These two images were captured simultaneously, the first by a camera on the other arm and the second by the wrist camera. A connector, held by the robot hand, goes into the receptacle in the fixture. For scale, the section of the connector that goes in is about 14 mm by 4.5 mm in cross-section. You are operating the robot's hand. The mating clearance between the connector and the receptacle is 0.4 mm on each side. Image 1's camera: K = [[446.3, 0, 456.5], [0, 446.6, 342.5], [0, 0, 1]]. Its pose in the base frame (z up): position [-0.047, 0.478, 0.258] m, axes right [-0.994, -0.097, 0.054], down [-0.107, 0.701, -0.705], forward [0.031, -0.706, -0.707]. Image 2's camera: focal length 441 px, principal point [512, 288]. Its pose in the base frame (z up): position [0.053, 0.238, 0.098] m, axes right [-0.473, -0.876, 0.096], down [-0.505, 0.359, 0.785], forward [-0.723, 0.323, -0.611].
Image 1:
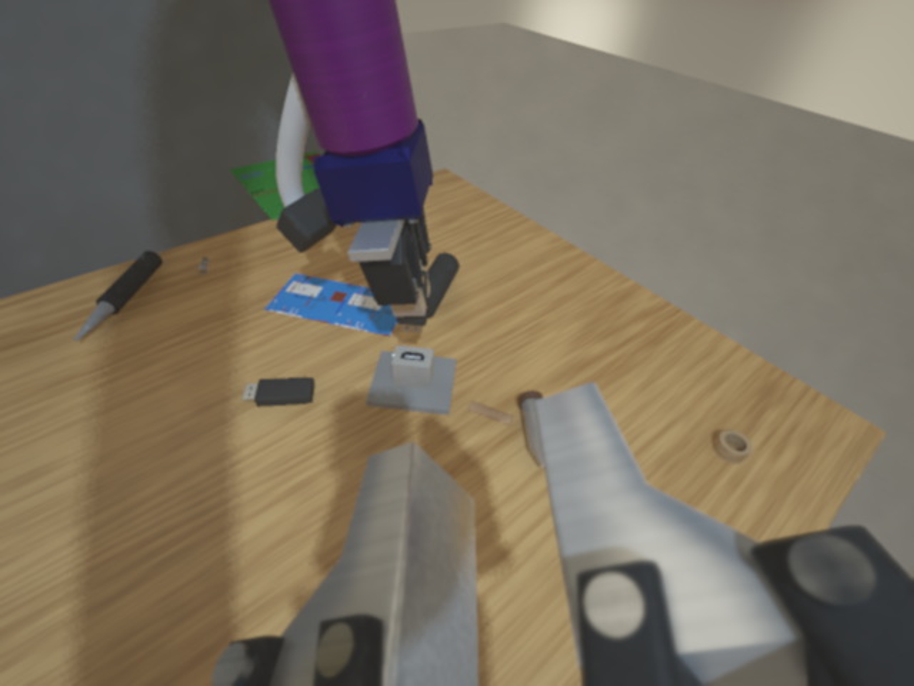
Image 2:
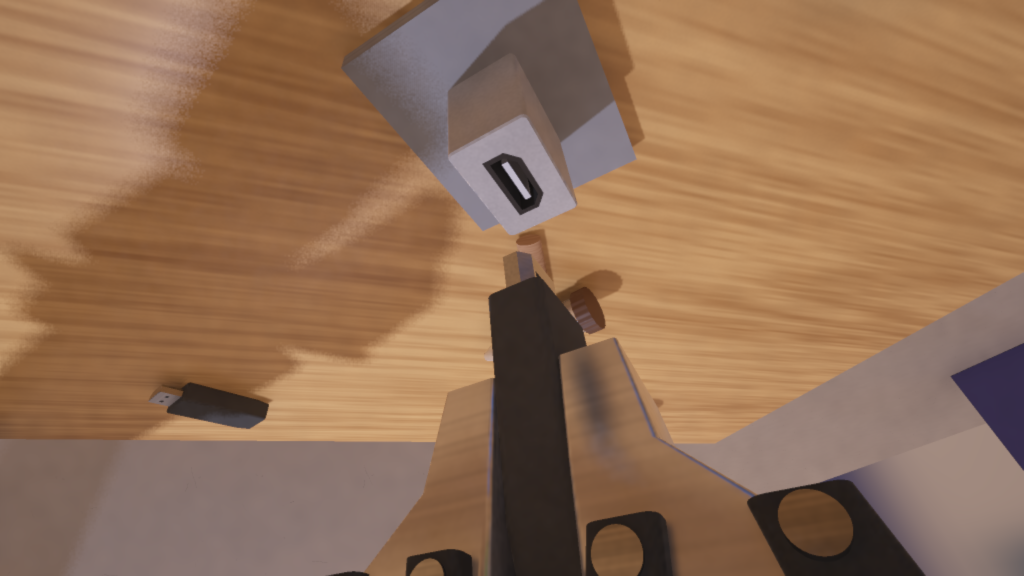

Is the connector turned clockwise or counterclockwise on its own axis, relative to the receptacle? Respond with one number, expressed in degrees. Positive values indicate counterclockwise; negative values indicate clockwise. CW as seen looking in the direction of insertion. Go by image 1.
0
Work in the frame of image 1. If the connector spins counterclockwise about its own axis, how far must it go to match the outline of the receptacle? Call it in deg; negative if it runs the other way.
0
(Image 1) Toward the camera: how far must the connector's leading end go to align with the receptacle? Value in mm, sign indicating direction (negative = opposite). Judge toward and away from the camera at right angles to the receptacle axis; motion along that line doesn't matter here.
0.0
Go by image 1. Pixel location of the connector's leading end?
[412, 330]
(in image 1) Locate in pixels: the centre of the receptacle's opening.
[412, 356]
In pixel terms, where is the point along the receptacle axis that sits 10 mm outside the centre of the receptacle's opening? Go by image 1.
[412, 346]
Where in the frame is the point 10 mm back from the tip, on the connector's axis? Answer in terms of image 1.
[412, 319]
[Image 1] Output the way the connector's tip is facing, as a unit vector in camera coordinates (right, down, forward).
[-0.05, 0.70, 0.71]
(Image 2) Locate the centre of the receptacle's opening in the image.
[517, 183]
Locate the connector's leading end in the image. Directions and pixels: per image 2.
[531, 272]
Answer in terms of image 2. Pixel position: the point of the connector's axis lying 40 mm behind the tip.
[570, 510]
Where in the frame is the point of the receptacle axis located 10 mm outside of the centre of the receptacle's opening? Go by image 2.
[522, 214]
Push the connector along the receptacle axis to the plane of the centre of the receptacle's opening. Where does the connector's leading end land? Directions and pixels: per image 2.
[517, 183]
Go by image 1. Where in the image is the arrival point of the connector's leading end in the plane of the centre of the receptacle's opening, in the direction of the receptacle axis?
[412, 356]
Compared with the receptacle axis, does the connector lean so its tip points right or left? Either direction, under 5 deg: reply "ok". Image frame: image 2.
ok
